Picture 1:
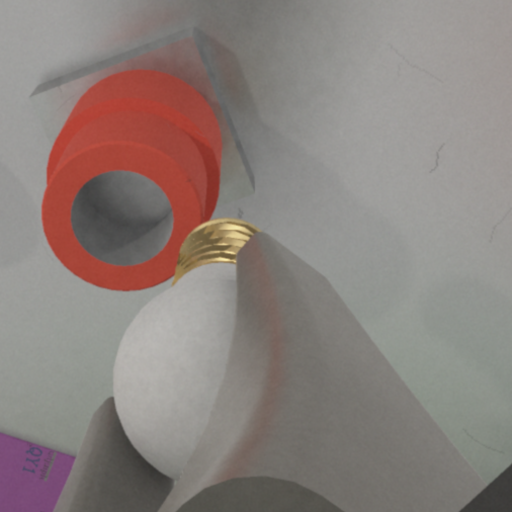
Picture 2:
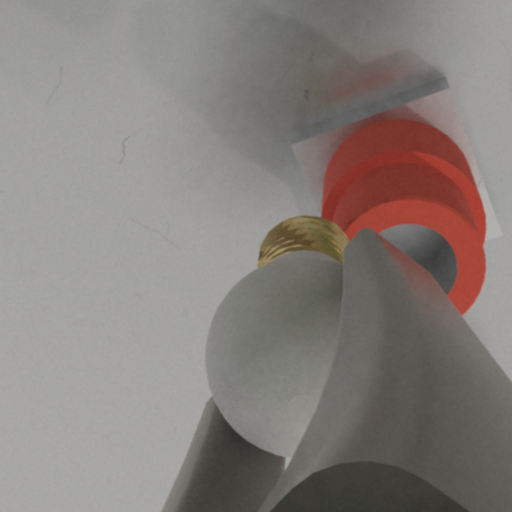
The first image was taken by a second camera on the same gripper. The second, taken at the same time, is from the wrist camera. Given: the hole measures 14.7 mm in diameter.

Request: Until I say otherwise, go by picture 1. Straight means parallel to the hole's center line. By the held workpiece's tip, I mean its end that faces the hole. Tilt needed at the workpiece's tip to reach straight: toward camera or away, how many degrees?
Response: Away, 3°
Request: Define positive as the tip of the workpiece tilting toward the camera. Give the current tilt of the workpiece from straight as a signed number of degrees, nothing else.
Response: 3
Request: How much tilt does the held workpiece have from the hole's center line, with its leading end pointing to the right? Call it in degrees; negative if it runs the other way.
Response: 1
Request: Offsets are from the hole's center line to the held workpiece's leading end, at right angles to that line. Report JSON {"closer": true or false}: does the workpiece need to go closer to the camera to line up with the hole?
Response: {"closer": true}
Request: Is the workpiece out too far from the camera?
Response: Yes
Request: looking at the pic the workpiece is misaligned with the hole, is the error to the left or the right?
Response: to the right
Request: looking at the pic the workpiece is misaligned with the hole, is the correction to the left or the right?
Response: to the left
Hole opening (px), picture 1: (121, 219)
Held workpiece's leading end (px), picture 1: (227, 260)
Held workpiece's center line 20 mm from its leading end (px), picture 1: (220, 338)
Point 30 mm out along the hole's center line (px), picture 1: (91, 321)
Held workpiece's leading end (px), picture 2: (306, 257)
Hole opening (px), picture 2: (408, 269)
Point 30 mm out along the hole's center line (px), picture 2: (422, 379)
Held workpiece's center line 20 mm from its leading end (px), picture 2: (304, 321)
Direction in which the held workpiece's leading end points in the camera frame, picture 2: [0.02, -0.28, 0.96]
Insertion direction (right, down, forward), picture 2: [0.06, -0.32, 0.94]
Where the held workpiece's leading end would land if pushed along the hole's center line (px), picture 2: (307, 243)
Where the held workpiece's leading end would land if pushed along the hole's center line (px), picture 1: (228, 245)
